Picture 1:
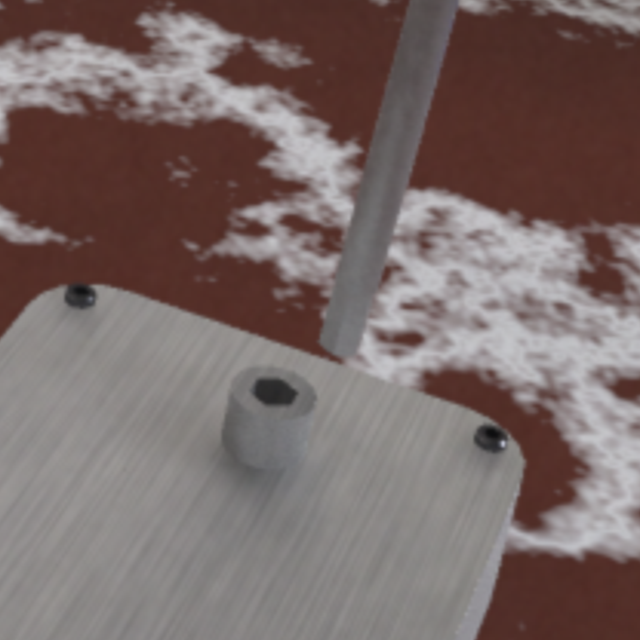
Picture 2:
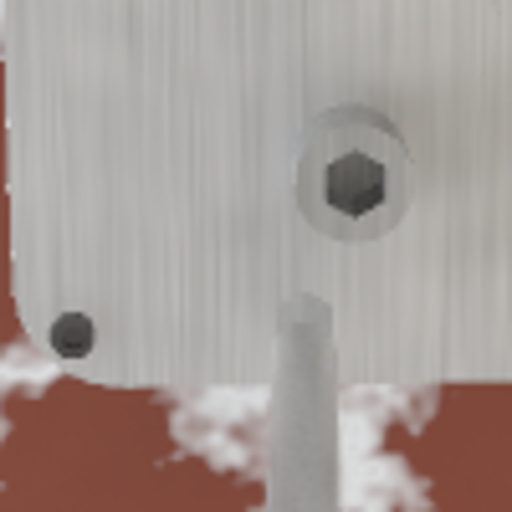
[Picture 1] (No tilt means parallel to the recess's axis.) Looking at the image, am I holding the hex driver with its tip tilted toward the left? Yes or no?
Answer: Yes
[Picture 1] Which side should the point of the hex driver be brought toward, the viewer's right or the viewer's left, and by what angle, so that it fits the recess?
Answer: The viewer's right, 3°
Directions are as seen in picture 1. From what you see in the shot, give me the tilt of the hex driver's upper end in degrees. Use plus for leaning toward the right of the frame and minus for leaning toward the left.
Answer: 3°
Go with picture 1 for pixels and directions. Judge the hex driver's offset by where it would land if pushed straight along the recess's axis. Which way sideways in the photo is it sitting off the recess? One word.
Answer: right
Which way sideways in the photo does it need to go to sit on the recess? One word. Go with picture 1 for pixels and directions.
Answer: left
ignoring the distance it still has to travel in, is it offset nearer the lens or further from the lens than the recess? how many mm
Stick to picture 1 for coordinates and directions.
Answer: further from the lens, 11.1 mm
